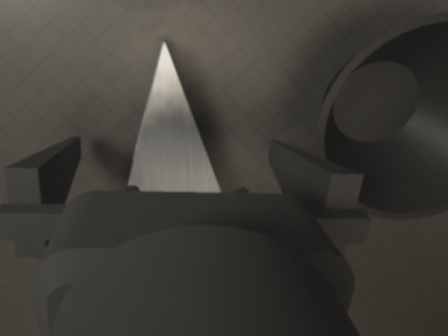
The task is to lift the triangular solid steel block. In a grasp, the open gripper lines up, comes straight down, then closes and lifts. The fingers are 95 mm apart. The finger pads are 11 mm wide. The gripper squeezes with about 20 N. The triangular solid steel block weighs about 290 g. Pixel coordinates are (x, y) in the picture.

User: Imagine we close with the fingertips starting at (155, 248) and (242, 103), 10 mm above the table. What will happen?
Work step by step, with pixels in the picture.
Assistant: Way in: clear.
The fingers overlap it by 9 mm from their tips.
They meet a corner or a slope.
That's too steep for friction to hold.
Answer: It slips out of the fingers as they lift.
